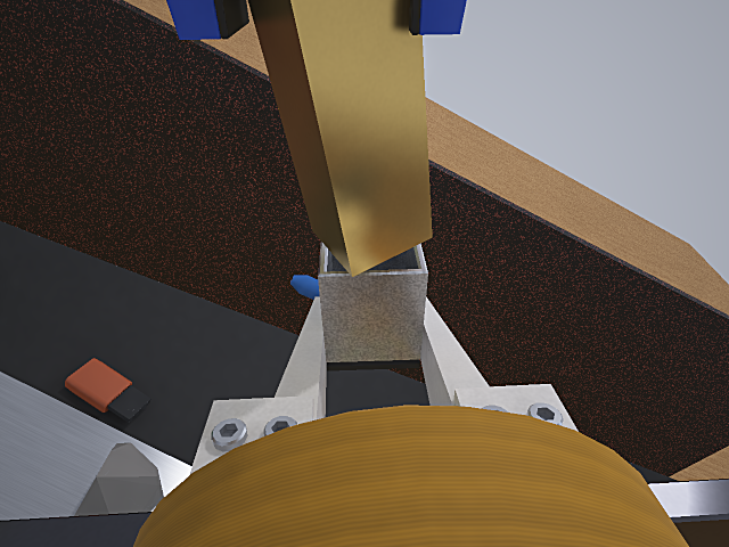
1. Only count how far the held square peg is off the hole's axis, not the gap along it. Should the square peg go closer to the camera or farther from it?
Farther
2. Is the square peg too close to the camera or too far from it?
Too close
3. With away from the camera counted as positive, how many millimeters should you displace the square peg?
4 mm
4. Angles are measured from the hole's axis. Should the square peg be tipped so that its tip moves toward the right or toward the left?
Its tip should move toward the left.
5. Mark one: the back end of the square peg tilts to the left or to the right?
left
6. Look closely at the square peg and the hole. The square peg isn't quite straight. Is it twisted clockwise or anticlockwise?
anticlockwise
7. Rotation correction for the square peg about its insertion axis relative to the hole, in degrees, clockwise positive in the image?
+27
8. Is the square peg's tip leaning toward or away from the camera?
It's leaning away from the camera.
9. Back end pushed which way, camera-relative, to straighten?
Away from the camera.
